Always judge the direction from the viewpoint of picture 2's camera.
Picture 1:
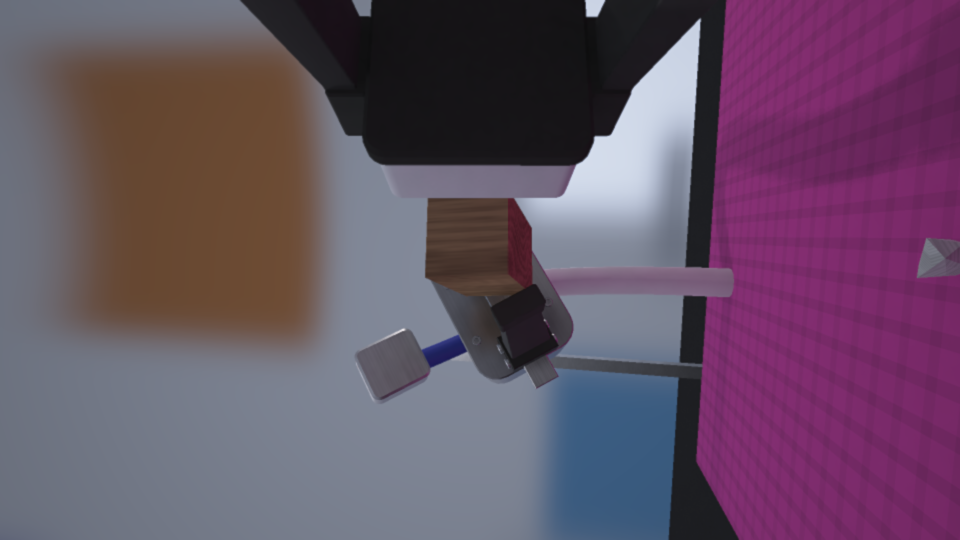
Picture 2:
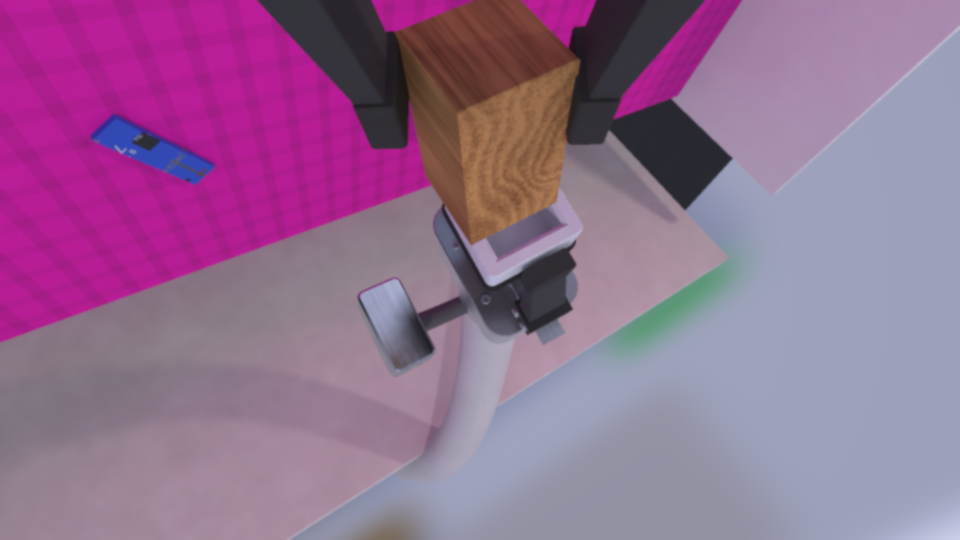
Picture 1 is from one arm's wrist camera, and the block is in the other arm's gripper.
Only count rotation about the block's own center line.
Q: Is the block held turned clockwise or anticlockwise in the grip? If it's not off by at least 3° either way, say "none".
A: anticlockwise

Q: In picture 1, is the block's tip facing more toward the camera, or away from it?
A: toward

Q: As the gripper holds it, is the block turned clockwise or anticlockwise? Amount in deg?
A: anticlockwise, 29°

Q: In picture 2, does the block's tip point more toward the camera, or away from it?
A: away
